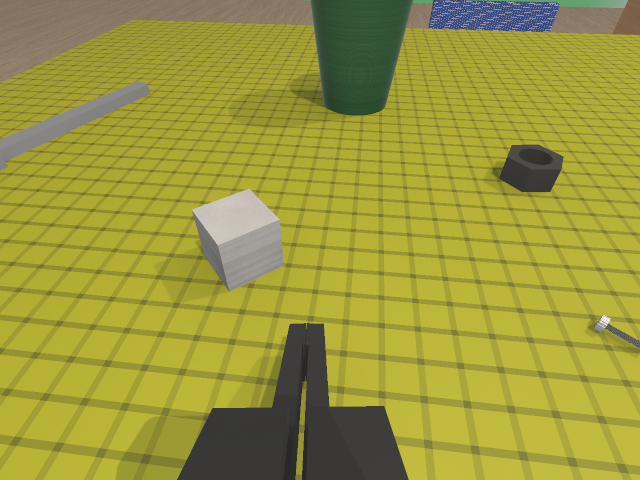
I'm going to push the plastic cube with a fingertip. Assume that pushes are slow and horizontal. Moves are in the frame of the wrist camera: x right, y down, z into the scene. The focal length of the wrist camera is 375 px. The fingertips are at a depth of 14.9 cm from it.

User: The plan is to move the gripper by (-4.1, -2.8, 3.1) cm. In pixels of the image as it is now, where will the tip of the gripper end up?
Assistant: (224, 263)

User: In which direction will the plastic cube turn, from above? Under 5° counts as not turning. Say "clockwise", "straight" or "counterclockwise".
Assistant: clockwise
